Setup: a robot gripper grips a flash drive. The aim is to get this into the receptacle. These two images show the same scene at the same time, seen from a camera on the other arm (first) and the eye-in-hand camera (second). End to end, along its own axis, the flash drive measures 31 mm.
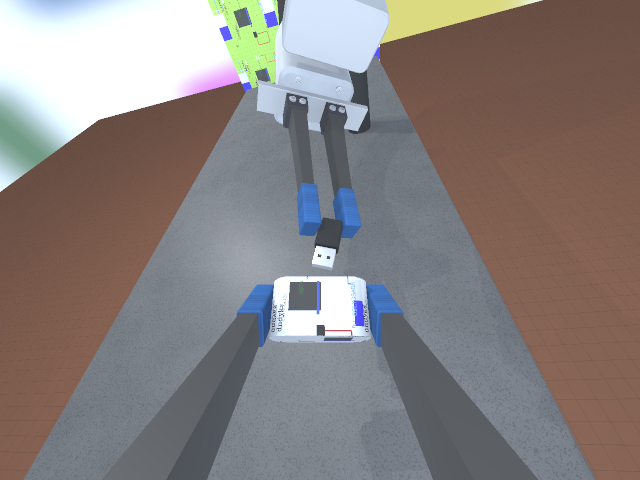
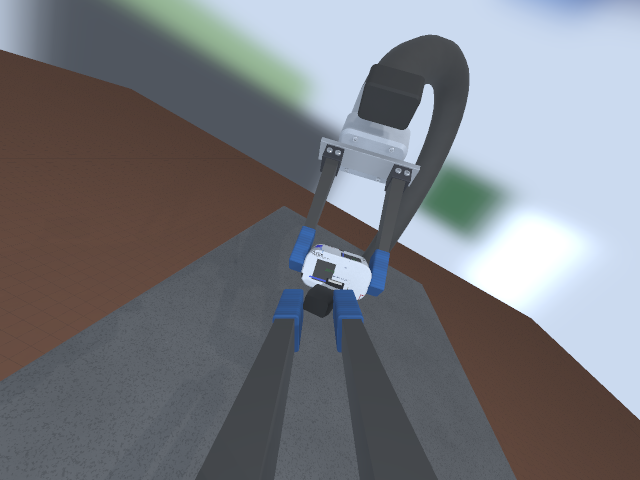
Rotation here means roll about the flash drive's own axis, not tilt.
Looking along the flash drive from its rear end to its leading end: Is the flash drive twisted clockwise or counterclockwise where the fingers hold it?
clockwise

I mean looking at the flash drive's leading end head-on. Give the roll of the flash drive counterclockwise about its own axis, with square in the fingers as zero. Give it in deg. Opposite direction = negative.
18.2

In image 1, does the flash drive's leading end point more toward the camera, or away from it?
toward

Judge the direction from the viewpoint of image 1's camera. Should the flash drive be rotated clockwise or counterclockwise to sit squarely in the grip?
clockwise
